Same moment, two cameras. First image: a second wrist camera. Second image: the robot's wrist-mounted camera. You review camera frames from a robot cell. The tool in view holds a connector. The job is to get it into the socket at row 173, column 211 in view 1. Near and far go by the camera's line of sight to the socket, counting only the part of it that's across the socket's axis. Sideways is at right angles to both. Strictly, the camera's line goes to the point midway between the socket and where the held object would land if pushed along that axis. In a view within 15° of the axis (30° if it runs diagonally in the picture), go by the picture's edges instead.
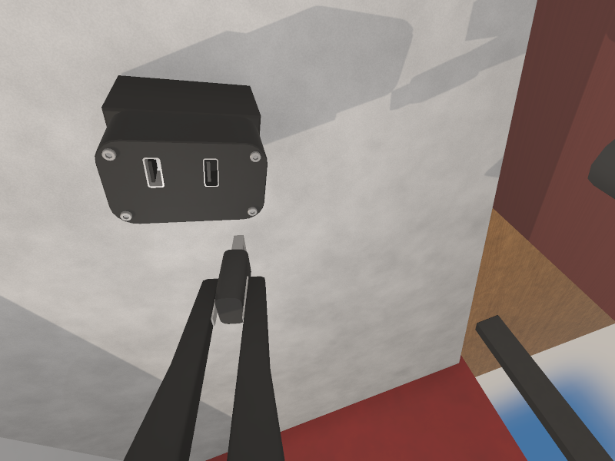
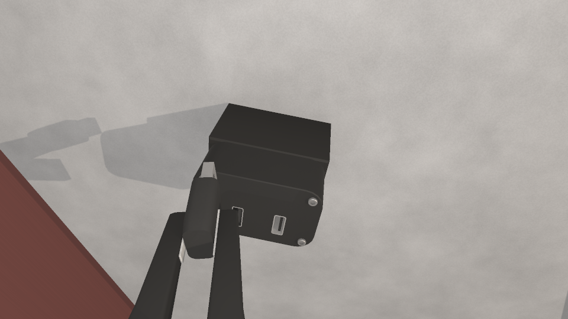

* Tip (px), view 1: [240, 244]
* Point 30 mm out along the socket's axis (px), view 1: [214, 219]
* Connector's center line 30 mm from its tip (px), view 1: [233, 294]
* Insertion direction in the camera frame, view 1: [-0.25, -0.67, 0.70]
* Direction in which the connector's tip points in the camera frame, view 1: [-0.06, -0.63, 0.77]
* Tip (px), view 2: [210, 172]
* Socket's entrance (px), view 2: [236, 216]
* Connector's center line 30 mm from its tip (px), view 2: [202, 226]
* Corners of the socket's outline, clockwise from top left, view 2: [232, 206], [242, 209], [240, 226], [231, 224]
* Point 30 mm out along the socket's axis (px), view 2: [220, 265]
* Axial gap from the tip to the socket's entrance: 9.4 mm
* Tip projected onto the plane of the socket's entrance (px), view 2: [217, 160]
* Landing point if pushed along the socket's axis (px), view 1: [238, 231]
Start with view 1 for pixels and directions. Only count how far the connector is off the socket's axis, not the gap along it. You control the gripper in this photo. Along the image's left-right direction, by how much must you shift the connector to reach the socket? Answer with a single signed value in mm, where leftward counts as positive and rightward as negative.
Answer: +9.0 mm
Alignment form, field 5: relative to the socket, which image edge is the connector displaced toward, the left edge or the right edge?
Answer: Right edge
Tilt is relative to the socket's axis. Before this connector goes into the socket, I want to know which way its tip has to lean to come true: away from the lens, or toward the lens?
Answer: Toward the lens
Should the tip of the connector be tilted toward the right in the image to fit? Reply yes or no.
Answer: no
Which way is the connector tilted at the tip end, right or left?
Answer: Right
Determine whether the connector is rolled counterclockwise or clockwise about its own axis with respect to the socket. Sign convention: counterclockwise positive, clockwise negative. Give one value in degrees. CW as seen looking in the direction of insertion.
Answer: 9.2
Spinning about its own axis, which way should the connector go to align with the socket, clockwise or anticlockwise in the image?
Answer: It should go clockwise.
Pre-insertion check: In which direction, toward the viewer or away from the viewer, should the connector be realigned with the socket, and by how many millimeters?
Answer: Toward the viewer, 34.1 mm
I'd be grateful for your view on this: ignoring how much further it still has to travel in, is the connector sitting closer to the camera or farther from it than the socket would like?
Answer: farther
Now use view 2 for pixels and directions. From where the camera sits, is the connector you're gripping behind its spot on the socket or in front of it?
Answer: In front
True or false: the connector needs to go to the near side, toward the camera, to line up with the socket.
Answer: False
